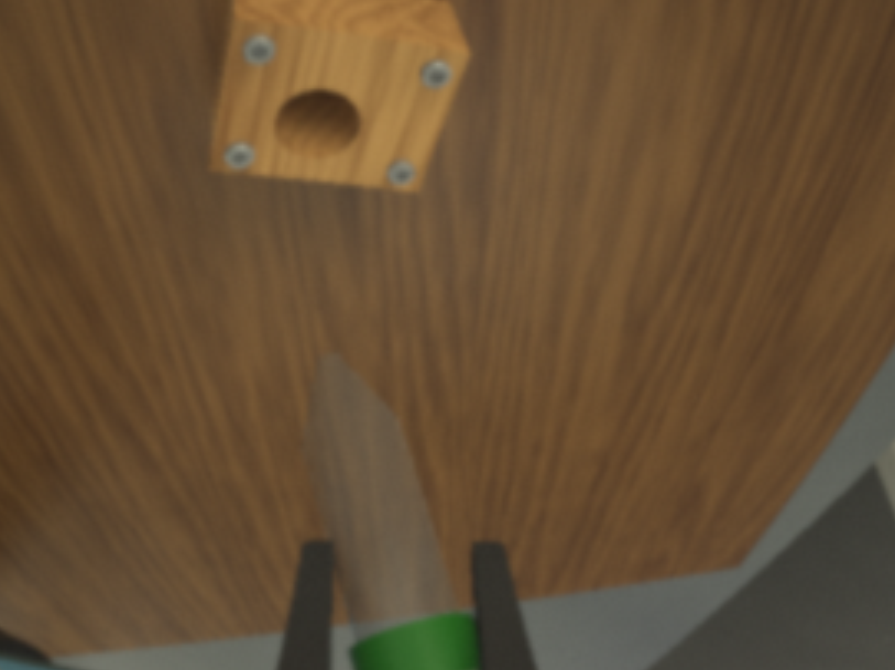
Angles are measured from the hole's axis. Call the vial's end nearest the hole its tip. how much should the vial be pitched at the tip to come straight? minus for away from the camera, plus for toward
-10°
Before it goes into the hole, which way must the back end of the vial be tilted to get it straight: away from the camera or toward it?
The back end must be tilted 10° toward the camera.
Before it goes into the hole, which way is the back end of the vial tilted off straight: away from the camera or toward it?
The back end is tilted 10° away from the camera.
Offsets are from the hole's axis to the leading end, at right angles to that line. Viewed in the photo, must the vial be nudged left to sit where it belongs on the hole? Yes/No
No
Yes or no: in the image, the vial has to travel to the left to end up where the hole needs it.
No
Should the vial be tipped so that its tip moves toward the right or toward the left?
Its tip should move toward the right.
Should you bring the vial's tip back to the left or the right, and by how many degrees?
The right, 9°
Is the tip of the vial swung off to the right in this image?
No.
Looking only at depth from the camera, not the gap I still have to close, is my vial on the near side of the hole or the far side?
It's on the near side.
